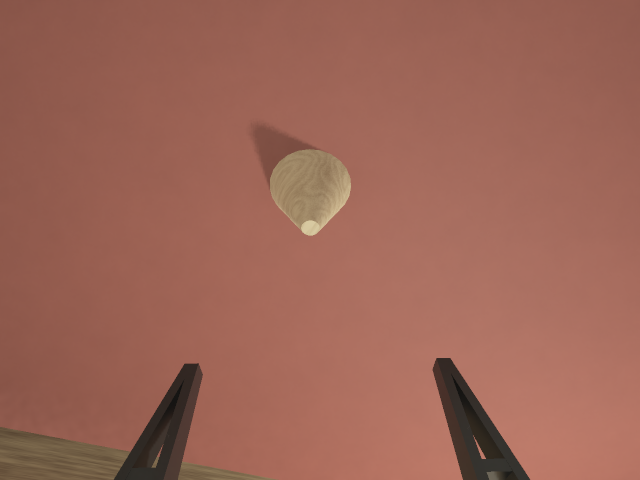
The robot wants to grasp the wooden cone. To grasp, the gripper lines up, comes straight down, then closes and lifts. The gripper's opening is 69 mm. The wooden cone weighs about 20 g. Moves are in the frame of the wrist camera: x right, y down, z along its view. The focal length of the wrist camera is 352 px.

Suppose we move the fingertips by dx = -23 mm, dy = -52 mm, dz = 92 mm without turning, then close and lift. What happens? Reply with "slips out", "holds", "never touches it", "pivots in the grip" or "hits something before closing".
holds

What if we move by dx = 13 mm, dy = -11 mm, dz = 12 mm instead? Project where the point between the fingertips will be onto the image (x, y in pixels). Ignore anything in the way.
(357, 318)

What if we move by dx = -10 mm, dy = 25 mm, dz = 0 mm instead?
(282, 450)

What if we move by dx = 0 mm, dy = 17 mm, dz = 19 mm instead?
(318, 396)

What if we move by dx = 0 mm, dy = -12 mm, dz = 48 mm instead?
(318, 298)

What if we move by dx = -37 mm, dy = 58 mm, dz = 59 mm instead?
(238, 446)

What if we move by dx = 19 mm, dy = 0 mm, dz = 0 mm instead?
(381, 366)

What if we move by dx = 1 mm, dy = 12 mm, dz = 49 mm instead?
(320, 353)

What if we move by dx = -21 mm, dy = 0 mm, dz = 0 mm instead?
(246, 366)
